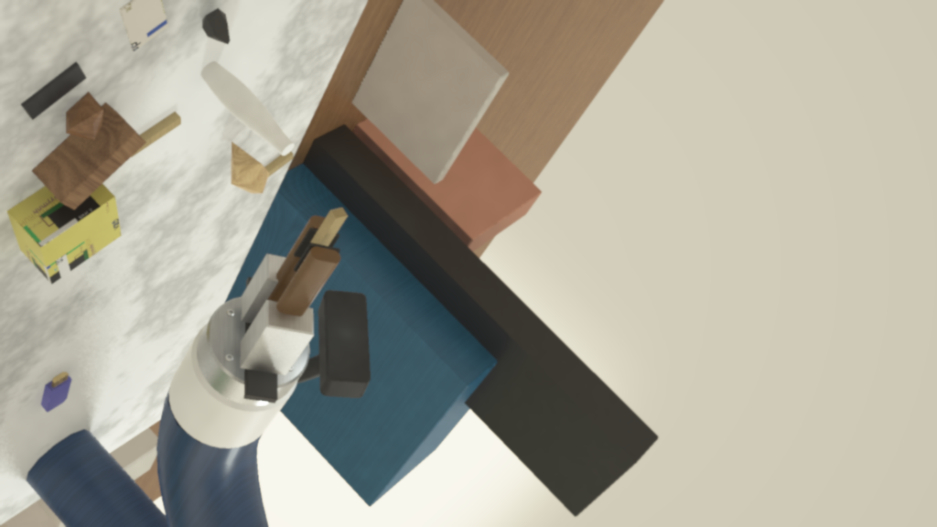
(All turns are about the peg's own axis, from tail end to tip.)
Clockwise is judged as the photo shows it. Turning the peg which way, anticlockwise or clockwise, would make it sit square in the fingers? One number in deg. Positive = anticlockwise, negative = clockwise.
-29

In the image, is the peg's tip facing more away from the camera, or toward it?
toward

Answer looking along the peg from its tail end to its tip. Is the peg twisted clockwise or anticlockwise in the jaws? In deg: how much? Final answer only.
29 deg clockwise

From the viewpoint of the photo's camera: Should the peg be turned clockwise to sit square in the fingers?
yes

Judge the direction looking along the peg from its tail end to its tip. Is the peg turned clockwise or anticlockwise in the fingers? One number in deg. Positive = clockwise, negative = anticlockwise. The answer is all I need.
+29
